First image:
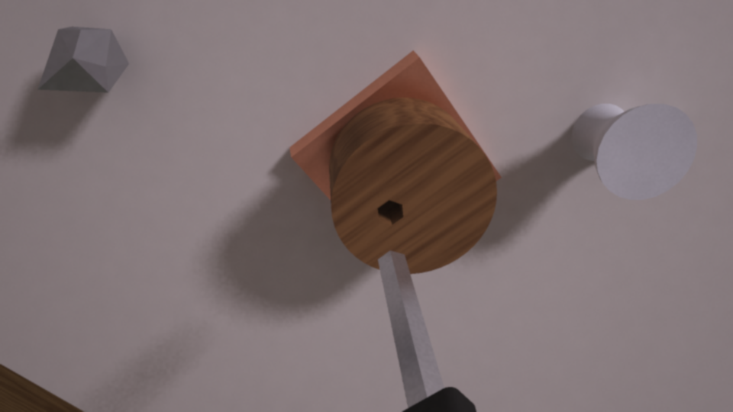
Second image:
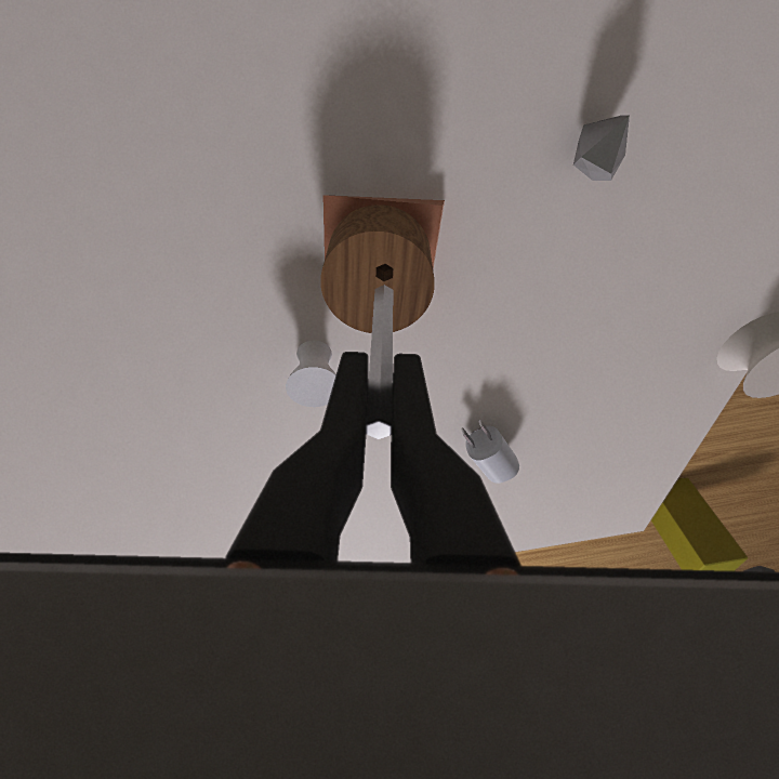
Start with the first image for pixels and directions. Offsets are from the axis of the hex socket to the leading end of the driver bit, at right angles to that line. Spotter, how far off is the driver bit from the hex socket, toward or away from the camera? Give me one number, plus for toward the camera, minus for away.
-1.4 mm

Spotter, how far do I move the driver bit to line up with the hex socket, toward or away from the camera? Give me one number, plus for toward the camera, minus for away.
+1.4 mm

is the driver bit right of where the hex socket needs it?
no

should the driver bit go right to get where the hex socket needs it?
yes

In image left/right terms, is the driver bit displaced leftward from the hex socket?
Yes
